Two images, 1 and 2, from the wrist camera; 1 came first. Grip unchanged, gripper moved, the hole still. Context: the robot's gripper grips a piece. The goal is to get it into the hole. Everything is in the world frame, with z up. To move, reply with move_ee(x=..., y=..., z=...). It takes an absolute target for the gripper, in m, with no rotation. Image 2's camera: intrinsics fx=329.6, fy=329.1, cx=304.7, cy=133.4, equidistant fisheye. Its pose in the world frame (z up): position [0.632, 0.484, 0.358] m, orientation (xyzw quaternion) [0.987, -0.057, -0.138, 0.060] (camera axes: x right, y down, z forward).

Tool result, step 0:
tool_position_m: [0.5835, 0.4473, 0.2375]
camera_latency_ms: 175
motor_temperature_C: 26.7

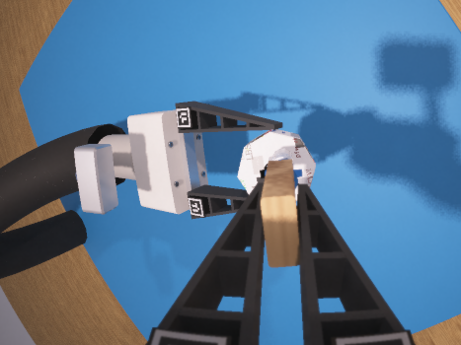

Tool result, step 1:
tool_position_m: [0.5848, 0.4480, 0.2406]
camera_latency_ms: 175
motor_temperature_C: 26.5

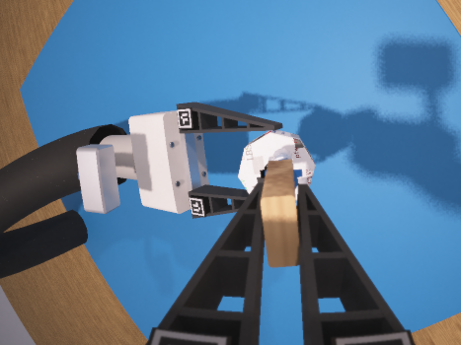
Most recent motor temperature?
26.5 C

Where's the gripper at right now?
[0.5848, 0.4480, 0.2406]
